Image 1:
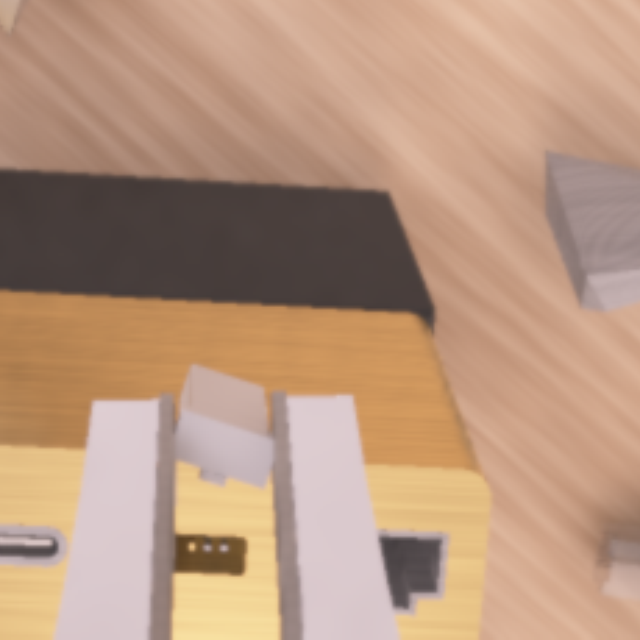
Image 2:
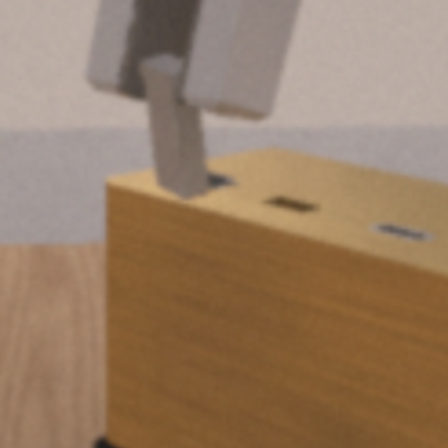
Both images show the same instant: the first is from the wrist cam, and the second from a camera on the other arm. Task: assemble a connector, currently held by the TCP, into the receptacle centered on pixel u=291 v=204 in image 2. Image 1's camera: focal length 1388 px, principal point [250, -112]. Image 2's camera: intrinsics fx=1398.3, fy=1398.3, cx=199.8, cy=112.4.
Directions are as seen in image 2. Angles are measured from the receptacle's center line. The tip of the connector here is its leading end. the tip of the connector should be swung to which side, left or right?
left
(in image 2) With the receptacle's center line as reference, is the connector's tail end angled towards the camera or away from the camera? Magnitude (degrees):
towards, 7.3°
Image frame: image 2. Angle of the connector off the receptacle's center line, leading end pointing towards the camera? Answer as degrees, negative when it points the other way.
-7.3
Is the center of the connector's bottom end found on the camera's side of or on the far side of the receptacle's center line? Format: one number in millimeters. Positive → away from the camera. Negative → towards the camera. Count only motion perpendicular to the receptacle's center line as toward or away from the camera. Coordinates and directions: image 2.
-16
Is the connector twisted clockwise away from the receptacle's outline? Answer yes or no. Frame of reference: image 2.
Yes
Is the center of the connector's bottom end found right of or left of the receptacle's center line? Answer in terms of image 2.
left
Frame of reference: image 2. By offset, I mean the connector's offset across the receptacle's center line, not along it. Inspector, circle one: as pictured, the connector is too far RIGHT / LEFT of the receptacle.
Left
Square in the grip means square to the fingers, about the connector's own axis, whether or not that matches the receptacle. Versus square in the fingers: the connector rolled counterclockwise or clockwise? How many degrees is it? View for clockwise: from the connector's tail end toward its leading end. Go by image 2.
clockwise, 19.2°
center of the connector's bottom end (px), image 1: [222, 393]
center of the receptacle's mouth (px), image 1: [207, 554]
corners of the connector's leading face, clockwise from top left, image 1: [191, 362], [265, 386], [252, 424], [179, 400]
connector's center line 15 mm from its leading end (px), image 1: [223, 435]
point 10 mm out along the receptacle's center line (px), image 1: [207, 604]
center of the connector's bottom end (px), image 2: [183, 190]
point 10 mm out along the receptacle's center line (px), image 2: [292, 143]
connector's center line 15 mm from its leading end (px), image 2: [171, 93]
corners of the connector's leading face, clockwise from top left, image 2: [156, 186], [182, 178], [211, 194], [184, 202]
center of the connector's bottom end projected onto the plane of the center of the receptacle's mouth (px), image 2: [182, 229]
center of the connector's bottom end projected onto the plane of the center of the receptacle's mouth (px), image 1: [221, 370]
